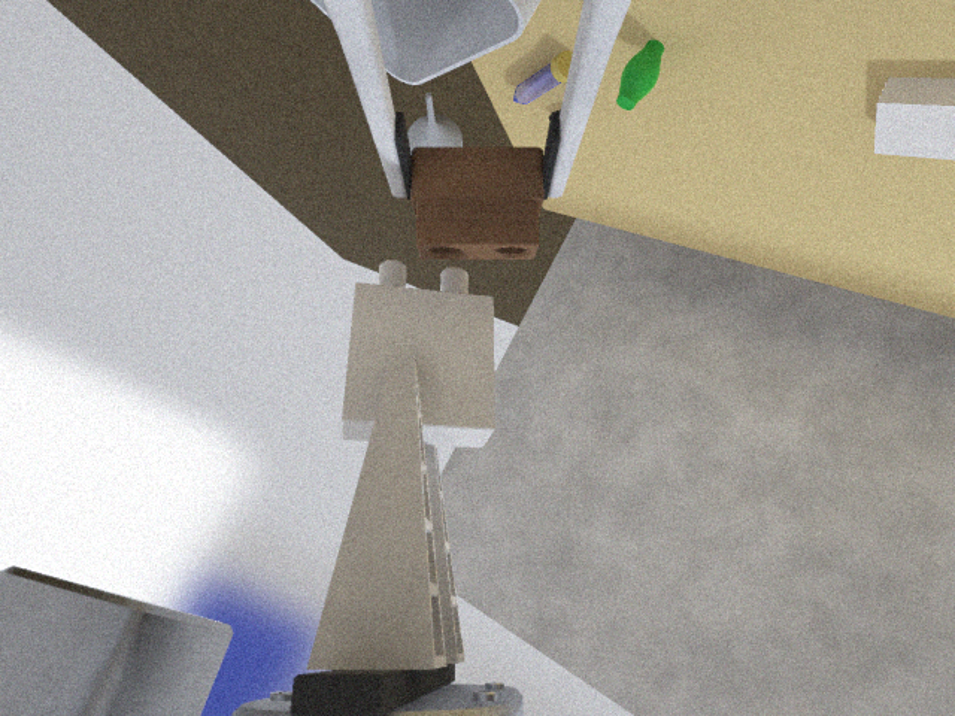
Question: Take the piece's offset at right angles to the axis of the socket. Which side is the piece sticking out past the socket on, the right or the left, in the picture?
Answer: left
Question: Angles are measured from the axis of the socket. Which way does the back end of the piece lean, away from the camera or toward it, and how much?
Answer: Toward the camera, 19 degrees.
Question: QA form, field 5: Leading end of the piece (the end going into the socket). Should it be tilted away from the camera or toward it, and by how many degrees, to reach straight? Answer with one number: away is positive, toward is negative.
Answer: -19°
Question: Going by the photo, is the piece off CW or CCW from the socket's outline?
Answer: It's off 11° CW.
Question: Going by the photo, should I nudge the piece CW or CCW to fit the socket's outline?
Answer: Nudge it 11° CCW.
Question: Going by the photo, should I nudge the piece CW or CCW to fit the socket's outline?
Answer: Nudge it 11° CCW.
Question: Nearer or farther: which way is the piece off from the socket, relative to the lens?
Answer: Farther
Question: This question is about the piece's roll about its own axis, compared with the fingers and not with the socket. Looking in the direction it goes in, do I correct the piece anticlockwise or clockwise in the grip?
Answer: anticlockwise
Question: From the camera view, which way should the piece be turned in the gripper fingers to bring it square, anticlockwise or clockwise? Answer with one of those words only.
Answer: anticlockwise
